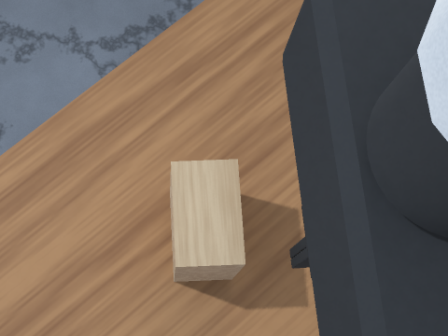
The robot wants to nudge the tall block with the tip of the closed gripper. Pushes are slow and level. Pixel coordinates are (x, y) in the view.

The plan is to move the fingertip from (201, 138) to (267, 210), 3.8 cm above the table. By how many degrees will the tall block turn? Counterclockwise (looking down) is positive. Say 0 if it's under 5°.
-40
